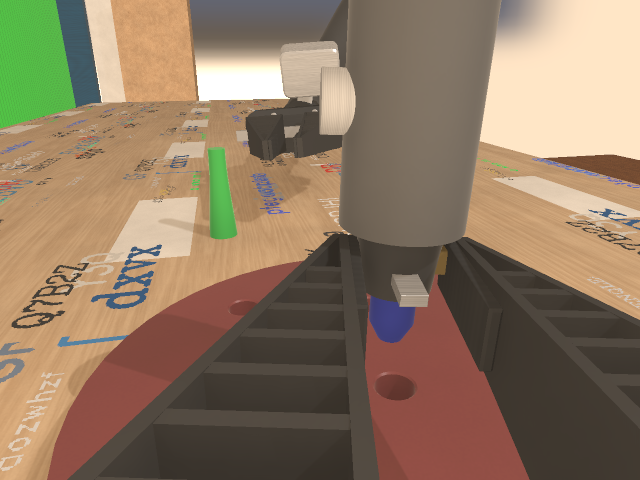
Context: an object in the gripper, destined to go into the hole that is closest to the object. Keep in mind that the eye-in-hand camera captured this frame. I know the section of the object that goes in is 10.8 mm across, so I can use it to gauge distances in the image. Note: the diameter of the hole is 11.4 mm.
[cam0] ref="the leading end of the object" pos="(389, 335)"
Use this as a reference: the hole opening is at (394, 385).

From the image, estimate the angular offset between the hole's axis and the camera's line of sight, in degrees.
52 deg
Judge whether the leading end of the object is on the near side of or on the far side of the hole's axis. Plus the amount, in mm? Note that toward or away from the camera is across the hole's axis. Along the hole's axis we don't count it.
Near side, 9.1 mm
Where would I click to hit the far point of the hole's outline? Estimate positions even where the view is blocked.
(395, 372)
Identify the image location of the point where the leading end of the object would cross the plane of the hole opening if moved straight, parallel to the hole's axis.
(385, 406)
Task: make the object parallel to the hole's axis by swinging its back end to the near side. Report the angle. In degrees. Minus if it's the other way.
-1
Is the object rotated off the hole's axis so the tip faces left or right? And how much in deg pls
Left, 2 deg
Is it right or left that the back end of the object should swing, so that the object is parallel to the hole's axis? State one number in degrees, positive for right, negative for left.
-2
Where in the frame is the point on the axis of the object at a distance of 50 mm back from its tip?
(410, 128)
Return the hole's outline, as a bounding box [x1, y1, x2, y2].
[374, 372, 415, 398]
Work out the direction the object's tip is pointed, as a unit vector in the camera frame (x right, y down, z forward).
[-0.03, 0.93, 0.37]
